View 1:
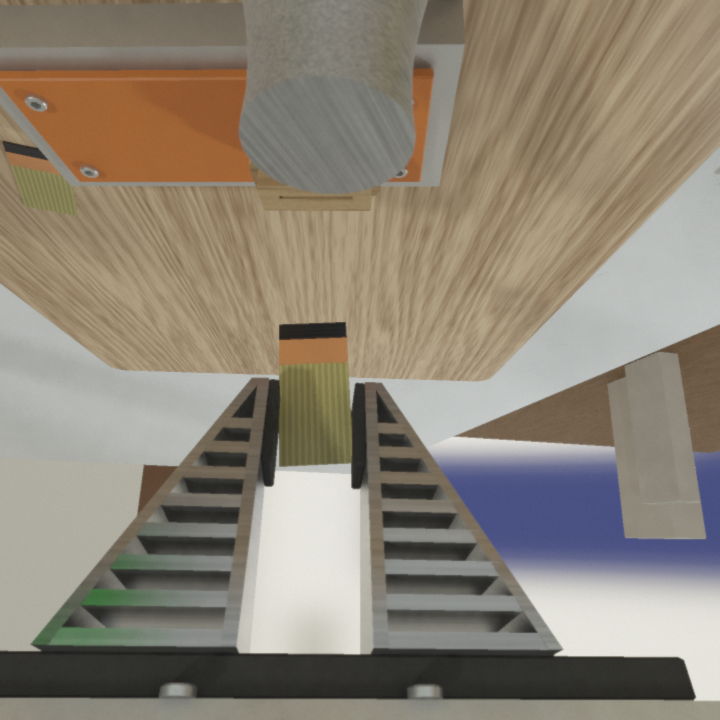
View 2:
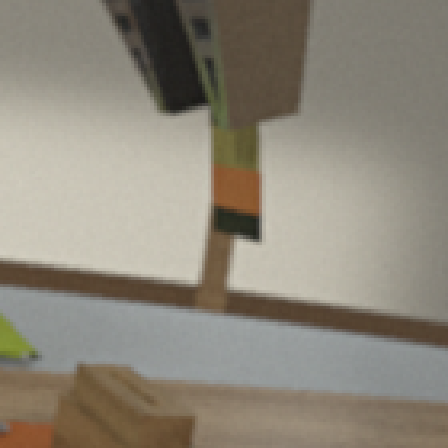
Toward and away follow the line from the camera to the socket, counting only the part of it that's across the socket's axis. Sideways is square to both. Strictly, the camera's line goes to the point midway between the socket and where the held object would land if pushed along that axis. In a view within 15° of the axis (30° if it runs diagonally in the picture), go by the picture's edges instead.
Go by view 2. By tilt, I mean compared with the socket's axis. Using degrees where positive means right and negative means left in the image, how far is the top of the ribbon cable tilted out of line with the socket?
-9°

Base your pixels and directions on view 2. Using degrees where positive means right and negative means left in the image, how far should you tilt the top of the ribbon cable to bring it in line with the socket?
9°

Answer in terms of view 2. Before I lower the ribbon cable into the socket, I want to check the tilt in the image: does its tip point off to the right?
Yes

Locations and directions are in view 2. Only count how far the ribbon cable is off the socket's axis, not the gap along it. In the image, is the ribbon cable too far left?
No
